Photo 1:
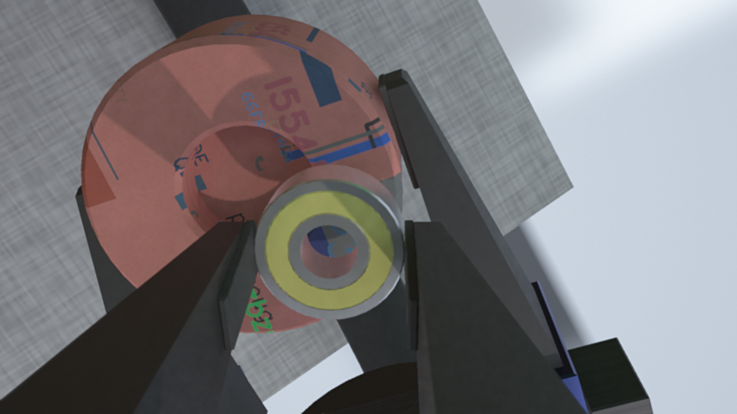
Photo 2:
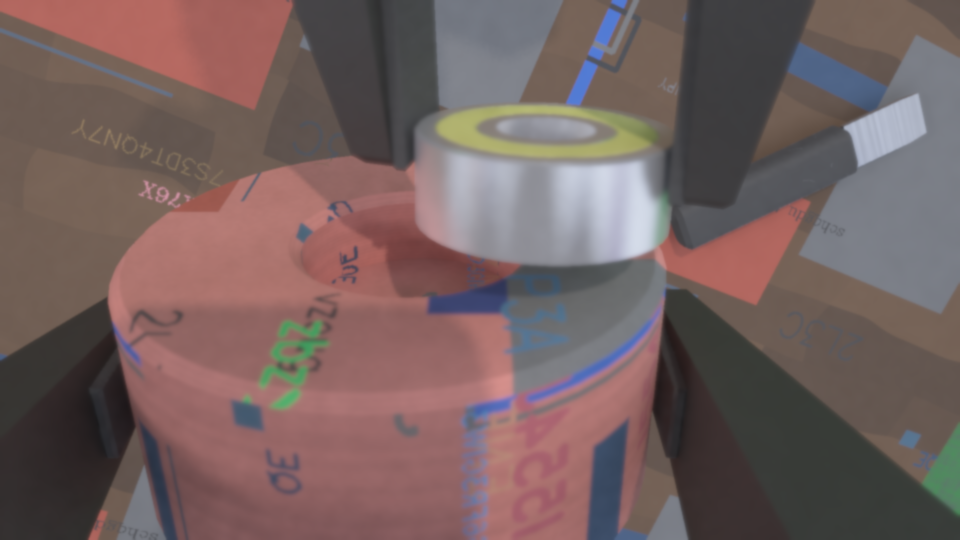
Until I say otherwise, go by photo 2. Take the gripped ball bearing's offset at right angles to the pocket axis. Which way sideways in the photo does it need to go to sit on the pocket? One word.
left

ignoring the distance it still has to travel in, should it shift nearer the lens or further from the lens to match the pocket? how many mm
further from the lens, 10 mm

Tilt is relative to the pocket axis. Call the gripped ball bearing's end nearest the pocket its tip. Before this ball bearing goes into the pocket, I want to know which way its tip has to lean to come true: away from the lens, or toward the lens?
Away from the lens

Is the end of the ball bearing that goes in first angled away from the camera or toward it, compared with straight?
toward

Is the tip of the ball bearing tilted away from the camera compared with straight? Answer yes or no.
no
